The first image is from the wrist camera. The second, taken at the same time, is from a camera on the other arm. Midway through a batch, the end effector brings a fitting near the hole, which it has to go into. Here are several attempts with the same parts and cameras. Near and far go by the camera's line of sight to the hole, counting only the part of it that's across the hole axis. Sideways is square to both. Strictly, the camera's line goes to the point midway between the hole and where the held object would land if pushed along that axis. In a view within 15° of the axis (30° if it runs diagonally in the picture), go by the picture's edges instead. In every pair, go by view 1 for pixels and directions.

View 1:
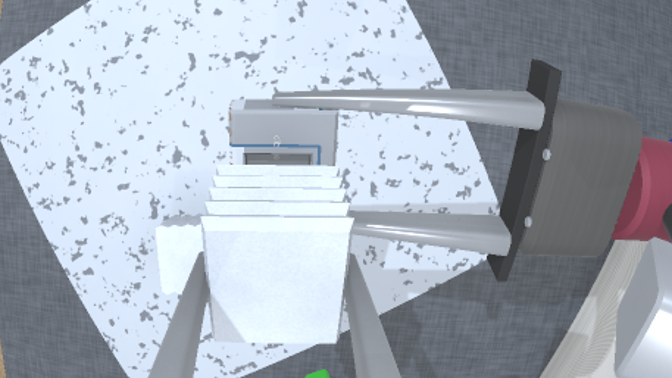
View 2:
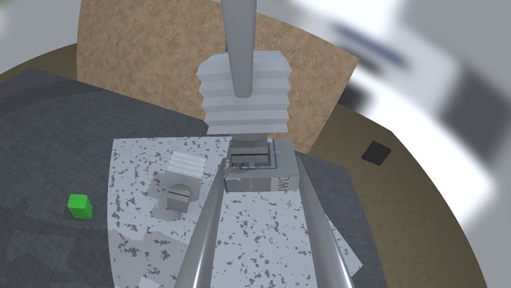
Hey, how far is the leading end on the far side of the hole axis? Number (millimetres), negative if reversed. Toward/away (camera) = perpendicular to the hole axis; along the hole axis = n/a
0.0

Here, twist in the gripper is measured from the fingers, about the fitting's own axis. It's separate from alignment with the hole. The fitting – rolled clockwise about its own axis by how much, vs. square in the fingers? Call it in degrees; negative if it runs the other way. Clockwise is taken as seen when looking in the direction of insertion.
0

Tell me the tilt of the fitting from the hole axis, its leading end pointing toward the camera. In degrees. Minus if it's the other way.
0

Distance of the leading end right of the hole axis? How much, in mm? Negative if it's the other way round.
0.0

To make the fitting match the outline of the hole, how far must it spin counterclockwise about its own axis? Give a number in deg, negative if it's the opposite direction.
0

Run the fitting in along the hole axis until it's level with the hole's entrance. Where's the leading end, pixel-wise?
[277, 185]

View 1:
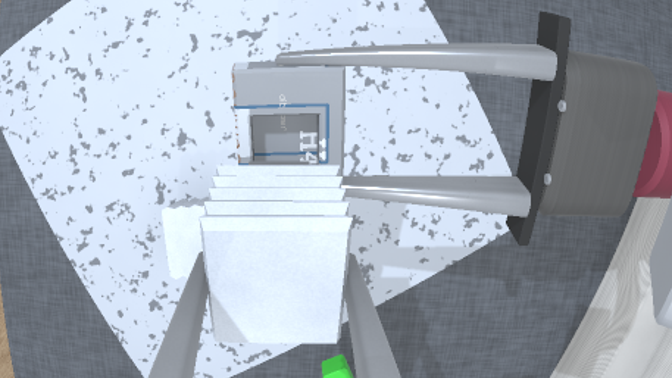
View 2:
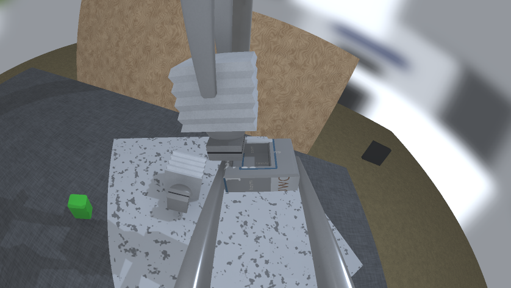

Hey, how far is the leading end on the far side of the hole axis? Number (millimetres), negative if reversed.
17.7

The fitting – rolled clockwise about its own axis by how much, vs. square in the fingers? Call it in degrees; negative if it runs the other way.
-1

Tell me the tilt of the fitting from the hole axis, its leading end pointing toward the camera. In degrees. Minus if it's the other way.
0

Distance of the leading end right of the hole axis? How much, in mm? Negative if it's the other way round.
-2.9

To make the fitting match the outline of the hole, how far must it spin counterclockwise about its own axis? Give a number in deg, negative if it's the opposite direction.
2

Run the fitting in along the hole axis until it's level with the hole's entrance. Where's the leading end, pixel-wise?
[279, 186]

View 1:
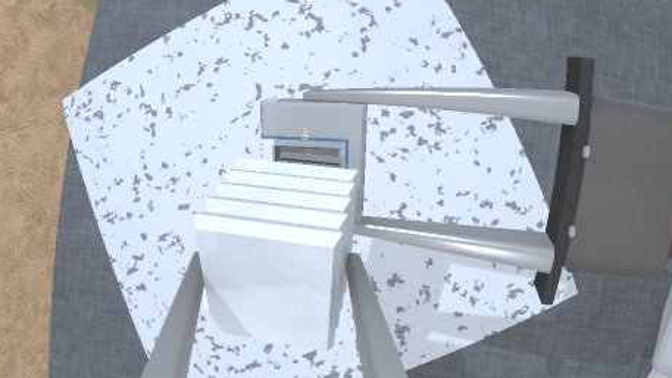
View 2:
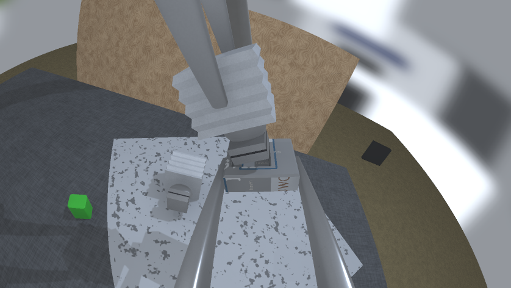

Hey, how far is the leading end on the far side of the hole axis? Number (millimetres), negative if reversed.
-3.2

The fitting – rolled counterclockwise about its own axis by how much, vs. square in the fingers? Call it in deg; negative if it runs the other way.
2

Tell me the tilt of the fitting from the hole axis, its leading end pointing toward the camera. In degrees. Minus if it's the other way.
14

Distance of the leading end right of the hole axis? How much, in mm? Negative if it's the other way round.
2.0

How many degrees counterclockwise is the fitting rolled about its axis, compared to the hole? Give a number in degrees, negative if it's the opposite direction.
-2

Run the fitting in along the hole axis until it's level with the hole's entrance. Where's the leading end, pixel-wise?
[313, 176]

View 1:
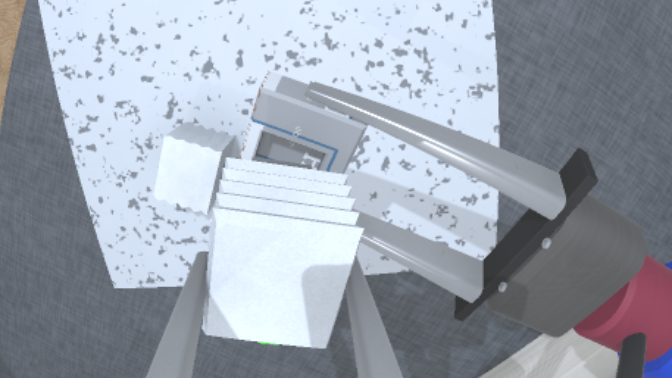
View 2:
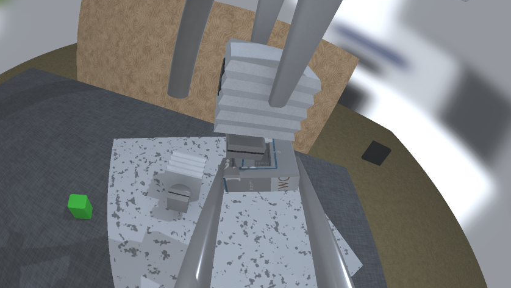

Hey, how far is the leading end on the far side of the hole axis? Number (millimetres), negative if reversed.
5.9

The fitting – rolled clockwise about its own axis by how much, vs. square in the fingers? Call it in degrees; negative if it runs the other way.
8

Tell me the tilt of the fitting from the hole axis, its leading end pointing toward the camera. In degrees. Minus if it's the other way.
-17

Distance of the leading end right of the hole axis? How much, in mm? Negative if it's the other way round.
-0.4

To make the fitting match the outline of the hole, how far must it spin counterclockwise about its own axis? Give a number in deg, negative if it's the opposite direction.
-8

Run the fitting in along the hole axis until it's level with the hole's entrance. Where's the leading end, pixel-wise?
[280, 177]

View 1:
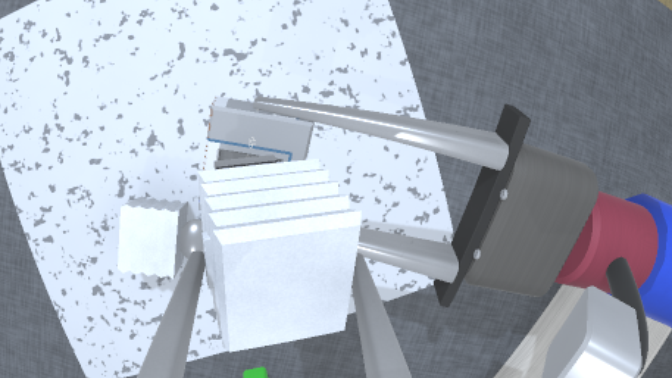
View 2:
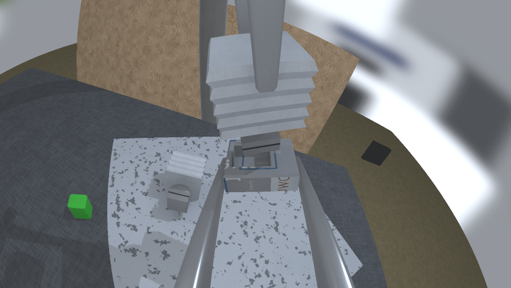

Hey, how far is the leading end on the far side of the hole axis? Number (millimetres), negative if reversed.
-6.1

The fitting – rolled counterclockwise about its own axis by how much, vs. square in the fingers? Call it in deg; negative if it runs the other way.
0

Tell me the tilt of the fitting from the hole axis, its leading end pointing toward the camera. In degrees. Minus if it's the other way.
0

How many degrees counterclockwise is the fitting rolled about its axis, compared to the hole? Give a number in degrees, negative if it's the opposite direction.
10

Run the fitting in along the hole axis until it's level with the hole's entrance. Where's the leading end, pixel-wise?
[245, 171]

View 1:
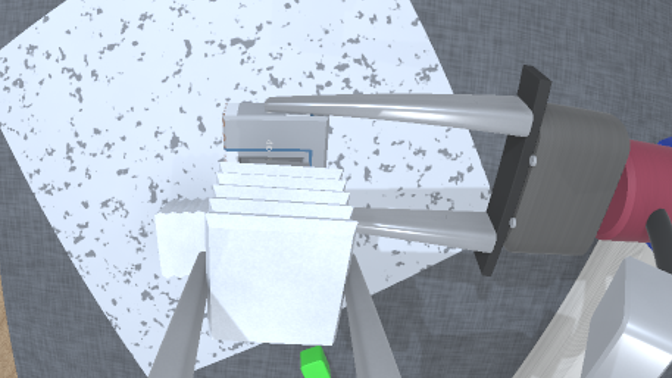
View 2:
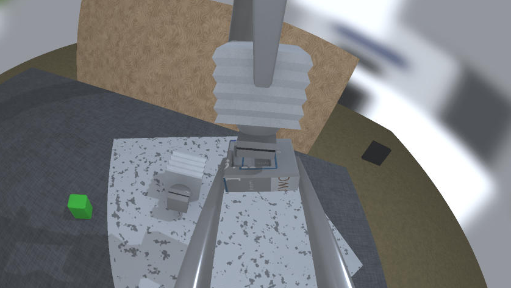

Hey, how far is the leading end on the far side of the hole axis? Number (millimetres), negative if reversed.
-4.7

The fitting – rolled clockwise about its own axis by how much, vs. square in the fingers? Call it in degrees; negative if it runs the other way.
3

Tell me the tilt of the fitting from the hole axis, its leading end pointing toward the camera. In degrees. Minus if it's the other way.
-5

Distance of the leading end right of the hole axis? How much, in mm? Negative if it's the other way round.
3.2

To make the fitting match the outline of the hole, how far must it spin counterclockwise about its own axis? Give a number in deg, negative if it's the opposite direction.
3

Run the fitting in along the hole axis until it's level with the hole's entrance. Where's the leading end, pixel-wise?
[277, 177]
